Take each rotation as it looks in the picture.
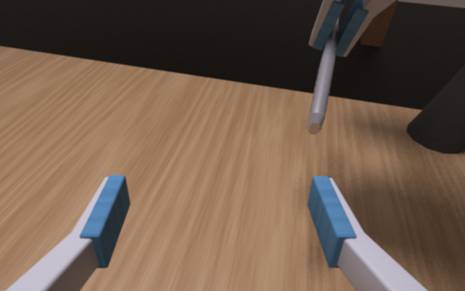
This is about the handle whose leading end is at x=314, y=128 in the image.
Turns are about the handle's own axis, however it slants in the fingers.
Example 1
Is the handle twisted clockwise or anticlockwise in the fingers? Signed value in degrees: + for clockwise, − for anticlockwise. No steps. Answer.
-10
